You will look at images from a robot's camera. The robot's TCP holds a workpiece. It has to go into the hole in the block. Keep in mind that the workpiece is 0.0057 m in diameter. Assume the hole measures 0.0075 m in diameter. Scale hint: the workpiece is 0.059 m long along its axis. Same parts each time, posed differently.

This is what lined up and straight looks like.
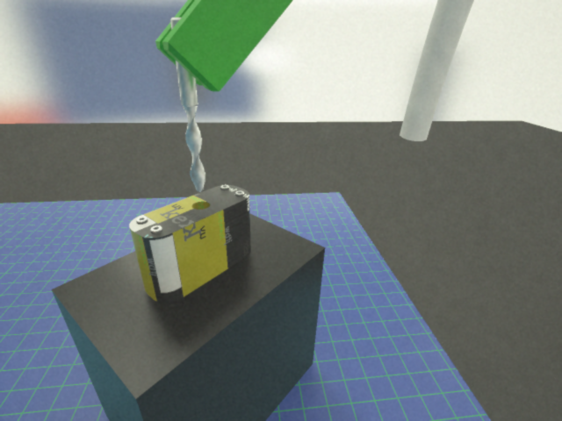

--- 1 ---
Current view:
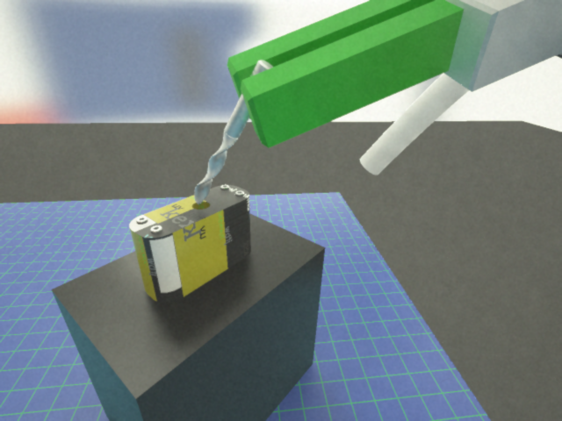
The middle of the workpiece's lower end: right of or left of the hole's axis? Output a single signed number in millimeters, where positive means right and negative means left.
-1.2

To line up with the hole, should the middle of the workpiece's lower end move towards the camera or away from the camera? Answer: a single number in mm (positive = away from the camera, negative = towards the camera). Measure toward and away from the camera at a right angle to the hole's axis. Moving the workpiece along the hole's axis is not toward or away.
0.9

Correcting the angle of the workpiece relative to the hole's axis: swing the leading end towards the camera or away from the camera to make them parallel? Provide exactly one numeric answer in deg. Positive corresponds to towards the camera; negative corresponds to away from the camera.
17

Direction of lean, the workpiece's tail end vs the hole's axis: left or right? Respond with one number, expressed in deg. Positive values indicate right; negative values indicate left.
26

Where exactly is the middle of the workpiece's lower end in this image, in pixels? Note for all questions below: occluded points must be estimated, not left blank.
x=197, y=199

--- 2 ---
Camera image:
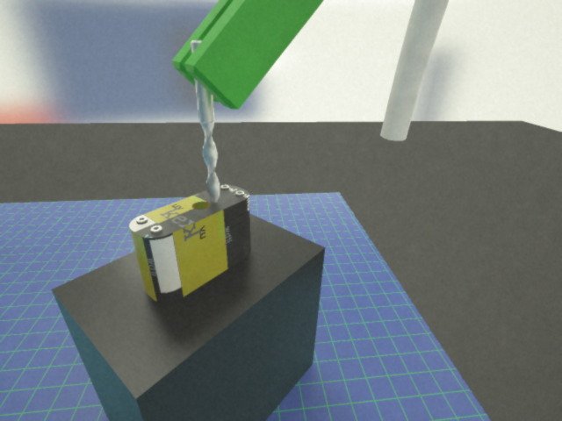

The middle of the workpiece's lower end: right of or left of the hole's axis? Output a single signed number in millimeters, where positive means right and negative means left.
5.5

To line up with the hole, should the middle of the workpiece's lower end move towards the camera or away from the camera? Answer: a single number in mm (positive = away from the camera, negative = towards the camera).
-1.6

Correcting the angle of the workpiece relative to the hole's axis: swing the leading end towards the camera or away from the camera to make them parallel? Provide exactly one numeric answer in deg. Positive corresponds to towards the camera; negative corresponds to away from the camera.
0

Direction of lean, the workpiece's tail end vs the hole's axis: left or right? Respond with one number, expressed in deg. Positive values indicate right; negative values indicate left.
0

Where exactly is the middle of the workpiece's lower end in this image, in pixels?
x=214, y=199

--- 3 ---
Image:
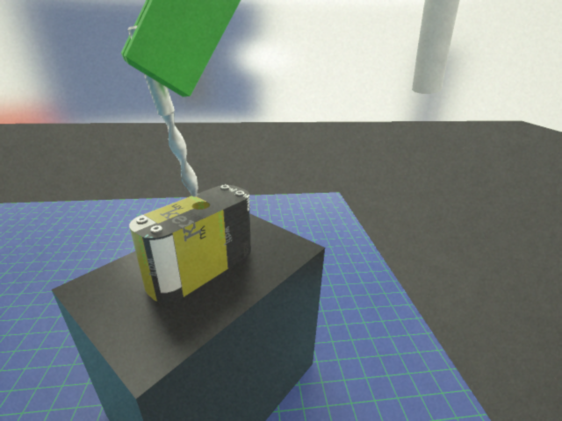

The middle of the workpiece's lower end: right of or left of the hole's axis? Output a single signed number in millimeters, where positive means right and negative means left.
-2.2

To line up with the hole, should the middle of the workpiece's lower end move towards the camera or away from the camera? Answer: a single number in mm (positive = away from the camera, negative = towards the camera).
0.5

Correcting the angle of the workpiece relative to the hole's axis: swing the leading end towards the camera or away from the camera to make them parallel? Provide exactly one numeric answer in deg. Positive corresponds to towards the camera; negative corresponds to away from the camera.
2

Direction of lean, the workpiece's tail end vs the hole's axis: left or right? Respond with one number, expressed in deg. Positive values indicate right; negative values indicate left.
-10

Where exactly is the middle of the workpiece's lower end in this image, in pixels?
x=194, y=193

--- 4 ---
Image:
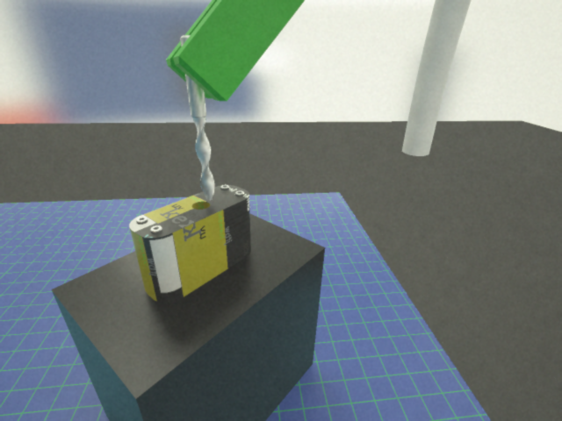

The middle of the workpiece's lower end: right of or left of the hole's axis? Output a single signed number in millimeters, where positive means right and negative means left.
3.6

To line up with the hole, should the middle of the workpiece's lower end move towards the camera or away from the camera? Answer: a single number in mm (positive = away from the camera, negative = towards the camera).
-0.5

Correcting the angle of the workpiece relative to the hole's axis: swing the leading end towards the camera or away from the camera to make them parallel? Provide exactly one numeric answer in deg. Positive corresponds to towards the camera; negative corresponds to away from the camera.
-5

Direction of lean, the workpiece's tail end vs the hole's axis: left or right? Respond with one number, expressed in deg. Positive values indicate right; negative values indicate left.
-1

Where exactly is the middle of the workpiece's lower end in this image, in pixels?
x=209, y=198

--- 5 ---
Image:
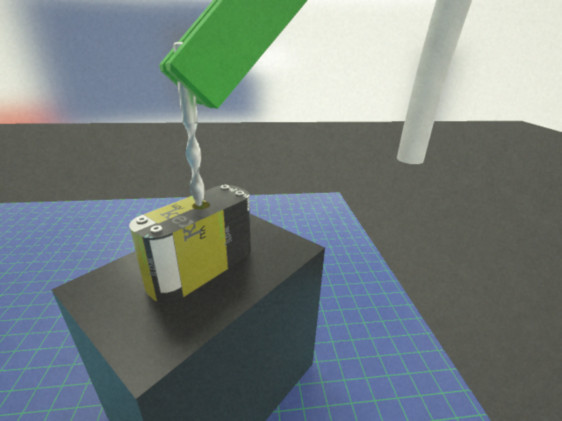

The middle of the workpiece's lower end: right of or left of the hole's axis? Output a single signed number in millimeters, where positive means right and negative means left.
-0.9

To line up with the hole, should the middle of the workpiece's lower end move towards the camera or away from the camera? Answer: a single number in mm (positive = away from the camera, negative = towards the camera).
-0.8

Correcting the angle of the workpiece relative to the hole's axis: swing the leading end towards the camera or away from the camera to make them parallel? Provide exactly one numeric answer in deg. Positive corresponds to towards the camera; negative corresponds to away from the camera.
-5

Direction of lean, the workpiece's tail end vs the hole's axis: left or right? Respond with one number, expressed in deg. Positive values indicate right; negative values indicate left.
1

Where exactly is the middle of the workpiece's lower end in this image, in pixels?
x=198, y=203

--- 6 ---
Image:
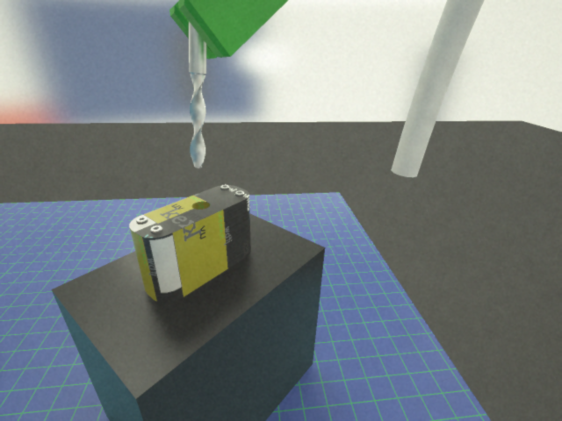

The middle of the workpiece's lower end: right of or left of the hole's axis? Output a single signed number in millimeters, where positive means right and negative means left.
0.4

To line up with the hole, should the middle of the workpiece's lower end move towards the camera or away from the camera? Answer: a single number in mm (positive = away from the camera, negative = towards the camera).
1.8

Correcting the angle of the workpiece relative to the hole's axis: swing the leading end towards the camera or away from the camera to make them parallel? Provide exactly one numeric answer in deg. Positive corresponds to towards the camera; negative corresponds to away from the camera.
-6

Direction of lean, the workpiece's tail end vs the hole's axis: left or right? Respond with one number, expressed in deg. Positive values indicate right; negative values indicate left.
6

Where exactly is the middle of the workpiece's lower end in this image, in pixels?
x=197, y=166

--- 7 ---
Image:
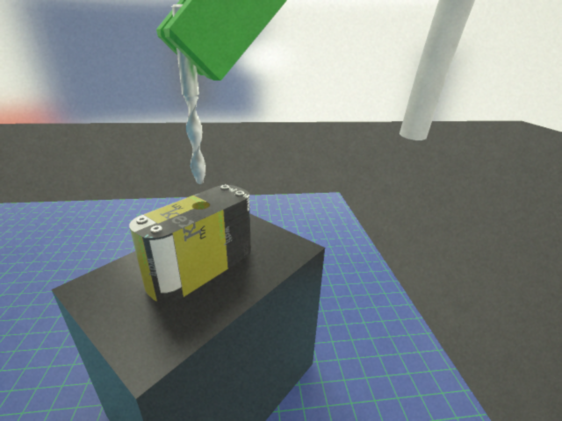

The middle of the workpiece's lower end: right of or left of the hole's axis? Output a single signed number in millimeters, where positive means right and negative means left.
0.4

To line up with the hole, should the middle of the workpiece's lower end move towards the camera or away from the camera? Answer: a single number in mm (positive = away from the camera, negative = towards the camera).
0.1

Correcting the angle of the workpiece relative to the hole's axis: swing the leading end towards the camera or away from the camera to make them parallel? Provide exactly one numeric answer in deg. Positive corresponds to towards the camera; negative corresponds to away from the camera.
0

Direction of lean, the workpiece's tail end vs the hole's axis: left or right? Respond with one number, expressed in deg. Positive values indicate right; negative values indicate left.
1

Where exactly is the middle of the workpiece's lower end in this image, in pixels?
x=199, y=181
